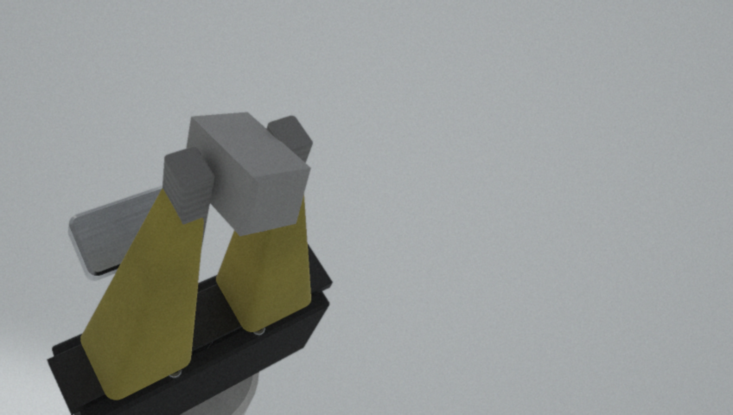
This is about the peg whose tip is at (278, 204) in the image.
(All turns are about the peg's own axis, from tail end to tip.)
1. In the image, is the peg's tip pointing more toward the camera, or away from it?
Toward
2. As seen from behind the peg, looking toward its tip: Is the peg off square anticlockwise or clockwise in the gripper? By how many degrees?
Anticlockwise, 14°
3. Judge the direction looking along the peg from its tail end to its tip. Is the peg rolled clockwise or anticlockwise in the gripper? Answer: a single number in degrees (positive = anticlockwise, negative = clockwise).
14
